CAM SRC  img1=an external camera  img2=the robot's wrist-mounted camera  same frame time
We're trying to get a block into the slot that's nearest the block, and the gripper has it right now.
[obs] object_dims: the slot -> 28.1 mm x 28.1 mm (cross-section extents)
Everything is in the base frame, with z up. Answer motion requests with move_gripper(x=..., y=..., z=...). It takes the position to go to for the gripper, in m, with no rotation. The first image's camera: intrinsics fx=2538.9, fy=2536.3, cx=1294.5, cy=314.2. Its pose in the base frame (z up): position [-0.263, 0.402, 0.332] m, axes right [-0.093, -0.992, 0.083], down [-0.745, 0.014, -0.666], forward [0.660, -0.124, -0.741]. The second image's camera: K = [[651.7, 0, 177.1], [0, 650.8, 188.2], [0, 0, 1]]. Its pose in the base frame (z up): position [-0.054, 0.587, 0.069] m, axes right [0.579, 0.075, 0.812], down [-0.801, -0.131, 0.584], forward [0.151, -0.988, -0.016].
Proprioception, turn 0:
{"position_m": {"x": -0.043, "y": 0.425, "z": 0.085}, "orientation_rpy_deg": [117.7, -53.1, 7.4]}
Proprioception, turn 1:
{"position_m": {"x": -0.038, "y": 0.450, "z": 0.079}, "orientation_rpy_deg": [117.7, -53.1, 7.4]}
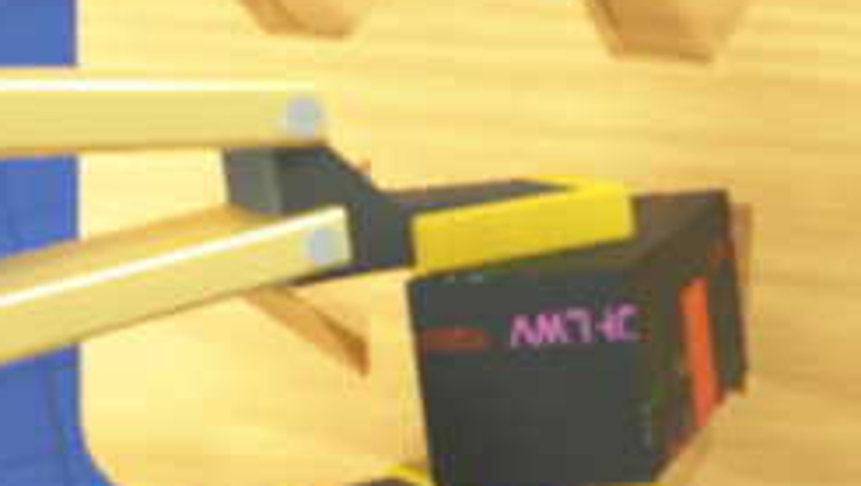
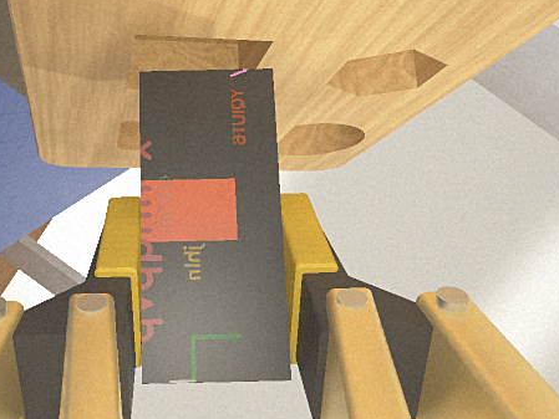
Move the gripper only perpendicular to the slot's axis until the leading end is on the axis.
move_gripper(x=-0.039, y=0.451, z=0.077)
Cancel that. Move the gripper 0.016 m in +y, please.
move_gripper(x=-0.038, y=0.466, z=0.079)
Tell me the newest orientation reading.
[117.7, -53.1, 7.4]
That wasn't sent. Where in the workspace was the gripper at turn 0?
{"x": -0.043, "y": 0.425, "z": 0.085}
